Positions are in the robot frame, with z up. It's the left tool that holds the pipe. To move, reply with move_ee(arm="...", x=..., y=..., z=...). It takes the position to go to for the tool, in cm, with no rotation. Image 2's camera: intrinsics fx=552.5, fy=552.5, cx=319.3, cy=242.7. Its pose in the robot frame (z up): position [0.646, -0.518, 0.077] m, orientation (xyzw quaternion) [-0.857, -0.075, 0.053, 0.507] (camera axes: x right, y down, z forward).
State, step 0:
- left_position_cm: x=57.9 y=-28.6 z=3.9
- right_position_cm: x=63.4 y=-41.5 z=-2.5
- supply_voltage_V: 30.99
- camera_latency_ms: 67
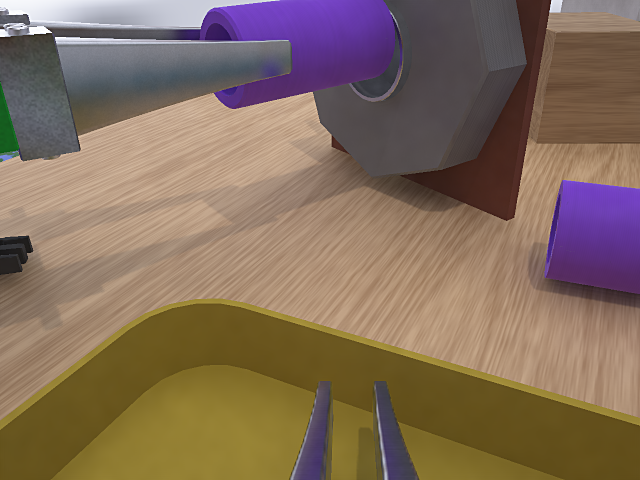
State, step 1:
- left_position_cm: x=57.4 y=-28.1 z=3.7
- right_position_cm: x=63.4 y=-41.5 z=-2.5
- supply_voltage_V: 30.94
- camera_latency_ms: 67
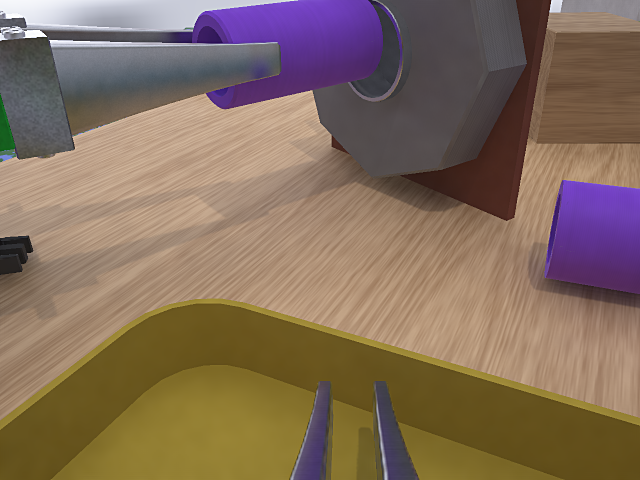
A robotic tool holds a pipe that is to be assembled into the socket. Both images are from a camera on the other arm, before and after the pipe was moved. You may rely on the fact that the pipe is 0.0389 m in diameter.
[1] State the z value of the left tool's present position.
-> 3.7 cm
